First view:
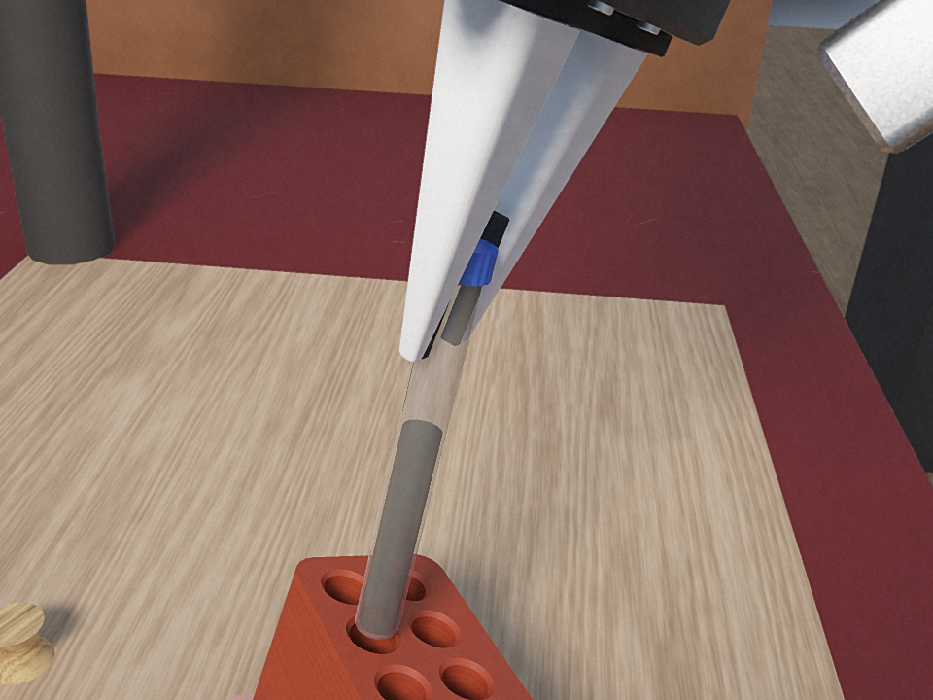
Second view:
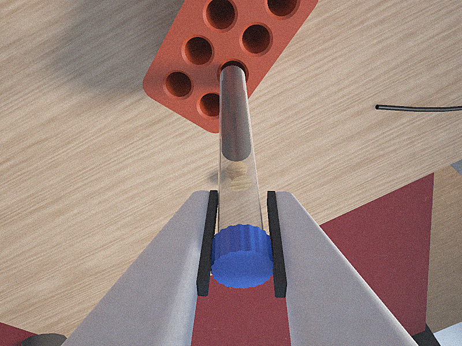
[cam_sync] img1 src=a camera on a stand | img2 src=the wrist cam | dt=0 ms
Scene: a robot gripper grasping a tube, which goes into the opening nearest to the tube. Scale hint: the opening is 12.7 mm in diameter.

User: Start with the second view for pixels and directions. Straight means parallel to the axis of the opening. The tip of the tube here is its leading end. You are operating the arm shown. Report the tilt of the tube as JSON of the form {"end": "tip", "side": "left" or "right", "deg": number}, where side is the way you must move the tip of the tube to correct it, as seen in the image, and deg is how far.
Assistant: {"end": "tip", "side": "right", "deg": 3}
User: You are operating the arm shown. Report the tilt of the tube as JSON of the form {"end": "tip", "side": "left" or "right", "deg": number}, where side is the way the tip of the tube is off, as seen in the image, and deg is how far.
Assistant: {"end": "tip", "side": "left", "deg": 3}
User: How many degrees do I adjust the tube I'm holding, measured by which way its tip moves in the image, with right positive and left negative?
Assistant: 3°
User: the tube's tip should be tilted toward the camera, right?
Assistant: no
